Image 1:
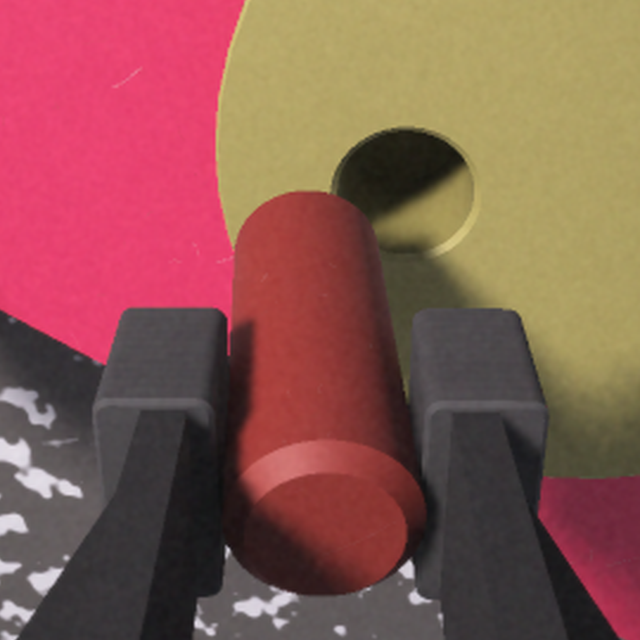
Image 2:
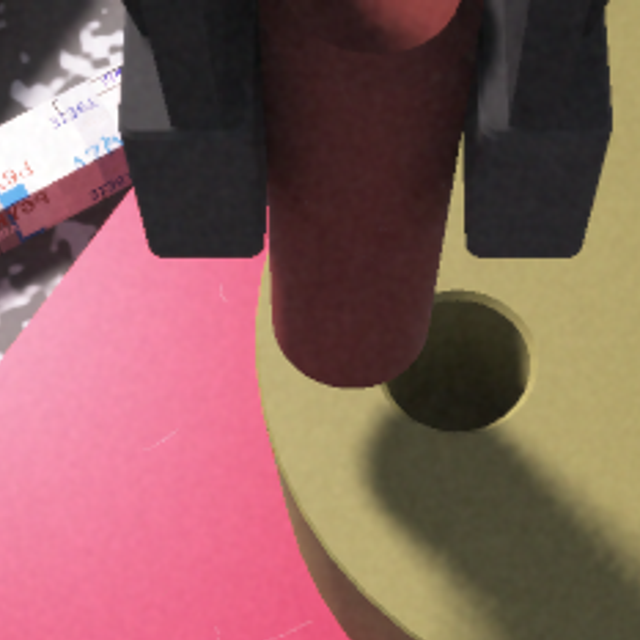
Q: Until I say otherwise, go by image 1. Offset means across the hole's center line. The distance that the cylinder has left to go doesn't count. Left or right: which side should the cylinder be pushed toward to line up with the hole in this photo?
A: right
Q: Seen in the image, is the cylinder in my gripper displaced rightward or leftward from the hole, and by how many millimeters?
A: Leftward, 13.1 mm
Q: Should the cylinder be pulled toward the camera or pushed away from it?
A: pulled
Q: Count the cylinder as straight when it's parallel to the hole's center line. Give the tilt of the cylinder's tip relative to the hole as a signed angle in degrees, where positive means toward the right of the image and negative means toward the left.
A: -5.0°
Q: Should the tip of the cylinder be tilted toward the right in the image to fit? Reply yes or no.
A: yes
